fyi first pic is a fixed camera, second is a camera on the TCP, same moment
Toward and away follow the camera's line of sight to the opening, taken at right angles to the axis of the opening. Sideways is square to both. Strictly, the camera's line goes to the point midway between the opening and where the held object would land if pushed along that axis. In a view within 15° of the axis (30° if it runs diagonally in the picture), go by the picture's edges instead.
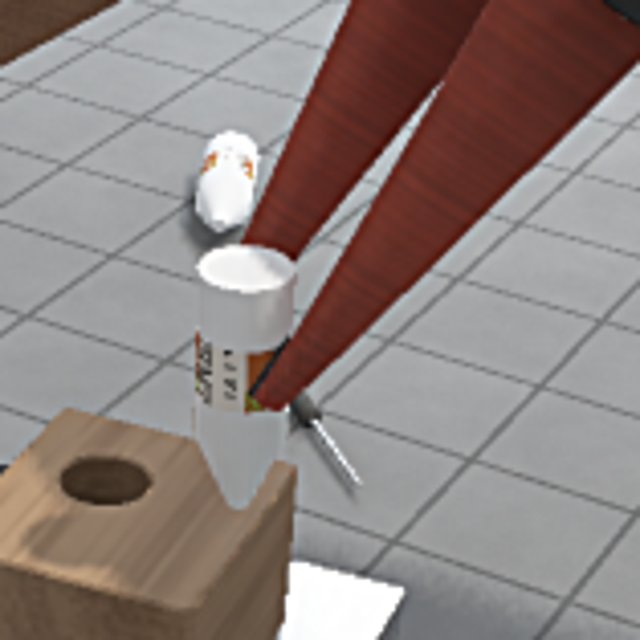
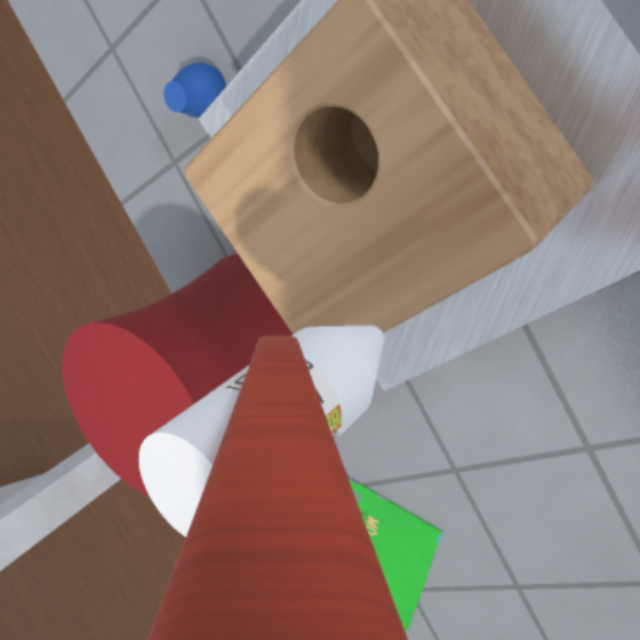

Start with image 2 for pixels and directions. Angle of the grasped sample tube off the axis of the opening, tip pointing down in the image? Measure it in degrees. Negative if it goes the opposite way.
+1
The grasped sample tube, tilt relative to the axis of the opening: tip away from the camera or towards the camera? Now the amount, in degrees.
1° towards
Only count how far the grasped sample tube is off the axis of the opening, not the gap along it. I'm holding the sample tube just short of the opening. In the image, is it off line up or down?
down
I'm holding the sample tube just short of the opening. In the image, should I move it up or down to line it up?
up
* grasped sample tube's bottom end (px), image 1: (238, 502)
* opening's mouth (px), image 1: (105, 479)
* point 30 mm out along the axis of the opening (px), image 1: (108, 363)
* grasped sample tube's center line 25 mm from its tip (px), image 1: (241, 402)
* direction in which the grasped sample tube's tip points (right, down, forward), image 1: [-0.03, 0.87, 0.49]
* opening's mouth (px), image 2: (333, 156)
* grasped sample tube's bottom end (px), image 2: (373, 336)
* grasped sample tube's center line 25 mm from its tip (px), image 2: (305, 392)
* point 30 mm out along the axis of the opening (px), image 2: (245, 195)
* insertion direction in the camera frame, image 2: [0.58, -0.38, 0.72]
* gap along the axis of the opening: 9.8 mm
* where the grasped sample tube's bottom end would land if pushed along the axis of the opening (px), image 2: (394, 317)
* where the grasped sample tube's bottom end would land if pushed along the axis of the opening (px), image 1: (235, 540)
